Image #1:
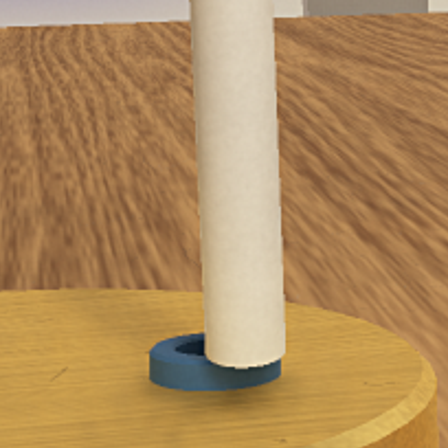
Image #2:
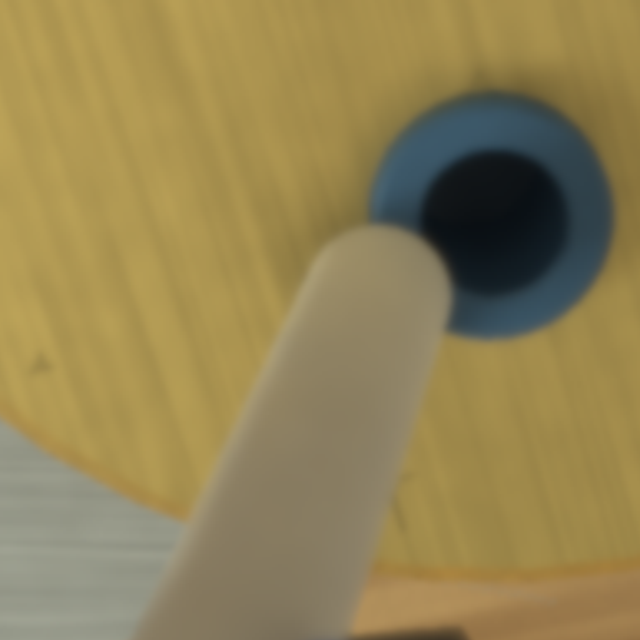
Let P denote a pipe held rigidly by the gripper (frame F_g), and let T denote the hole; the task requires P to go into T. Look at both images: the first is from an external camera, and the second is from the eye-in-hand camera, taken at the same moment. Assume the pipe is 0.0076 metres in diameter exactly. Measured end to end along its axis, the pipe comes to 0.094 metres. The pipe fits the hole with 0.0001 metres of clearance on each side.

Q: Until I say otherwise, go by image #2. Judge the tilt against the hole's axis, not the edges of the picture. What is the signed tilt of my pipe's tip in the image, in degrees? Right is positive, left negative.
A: 9°
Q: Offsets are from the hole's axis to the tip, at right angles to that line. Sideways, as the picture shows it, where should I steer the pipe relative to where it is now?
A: Further right
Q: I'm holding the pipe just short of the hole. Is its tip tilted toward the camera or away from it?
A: Away from the camera.
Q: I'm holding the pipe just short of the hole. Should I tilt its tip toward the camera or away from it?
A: Toward the camera.
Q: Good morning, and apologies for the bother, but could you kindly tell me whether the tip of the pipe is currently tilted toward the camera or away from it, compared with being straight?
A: Away
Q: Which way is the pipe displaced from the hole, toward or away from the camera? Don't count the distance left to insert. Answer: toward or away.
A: away
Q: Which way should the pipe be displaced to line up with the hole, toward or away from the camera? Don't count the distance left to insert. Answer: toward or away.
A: toward
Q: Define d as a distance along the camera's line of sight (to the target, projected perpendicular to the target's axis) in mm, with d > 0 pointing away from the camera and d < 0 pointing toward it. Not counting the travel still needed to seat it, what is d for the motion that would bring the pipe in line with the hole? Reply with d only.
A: -1.6
